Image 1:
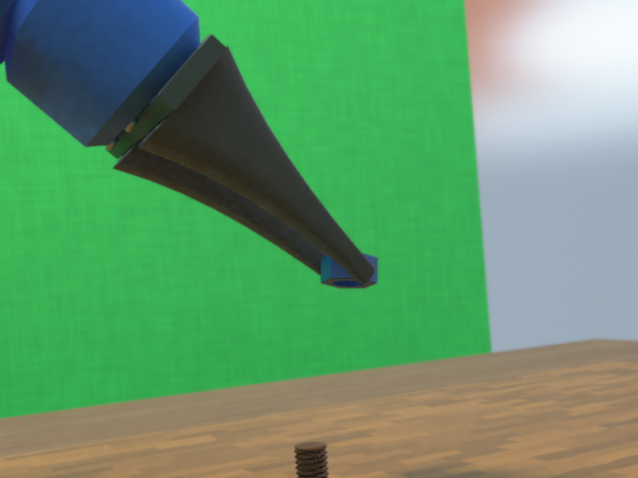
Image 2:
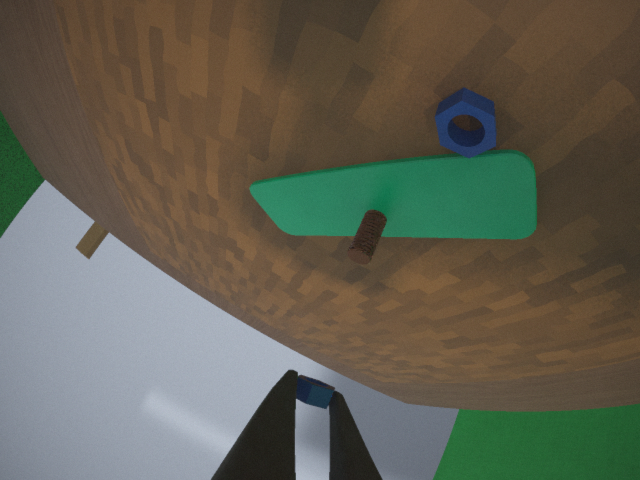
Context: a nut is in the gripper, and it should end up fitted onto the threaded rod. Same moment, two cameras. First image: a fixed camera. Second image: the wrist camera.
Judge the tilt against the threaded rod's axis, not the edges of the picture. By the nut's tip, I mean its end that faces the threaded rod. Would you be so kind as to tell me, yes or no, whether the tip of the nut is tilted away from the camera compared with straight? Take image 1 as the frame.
No
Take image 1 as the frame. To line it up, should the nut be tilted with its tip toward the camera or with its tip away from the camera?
Tilt it 11.8° with its tip away from the camera.
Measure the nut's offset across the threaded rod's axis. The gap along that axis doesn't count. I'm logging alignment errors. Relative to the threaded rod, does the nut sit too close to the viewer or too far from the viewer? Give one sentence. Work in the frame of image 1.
It sits too far from the viewer.
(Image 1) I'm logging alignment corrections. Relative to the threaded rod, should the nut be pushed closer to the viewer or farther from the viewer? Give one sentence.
It should be pushed closer to the viewer.
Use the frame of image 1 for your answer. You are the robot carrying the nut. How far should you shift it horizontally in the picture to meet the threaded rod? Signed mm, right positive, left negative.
-15 mm
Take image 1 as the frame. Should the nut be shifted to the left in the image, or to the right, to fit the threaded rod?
It should be shifted to the left.
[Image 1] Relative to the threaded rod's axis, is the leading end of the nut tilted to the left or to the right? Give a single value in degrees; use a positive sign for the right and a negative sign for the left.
-5.9
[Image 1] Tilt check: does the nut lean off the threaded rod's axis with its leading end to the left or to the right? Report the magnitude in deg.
Left, 5.9°
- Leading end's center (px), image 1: (348, 283)
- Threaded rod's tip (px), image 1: (310, 444)
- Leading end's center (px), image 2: (316, 381)
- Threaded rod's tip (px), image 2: (358, 257)
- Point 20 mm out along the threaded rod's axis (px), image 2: (338, 302)
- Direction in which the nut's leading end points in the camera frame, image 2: [0.35, -0.89, 0.29]
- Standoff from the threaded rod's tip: 0.046 m
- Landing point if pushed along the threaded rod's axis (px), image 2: (358, 288)
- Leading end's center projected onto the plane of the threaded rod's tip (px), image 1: (359, 427)
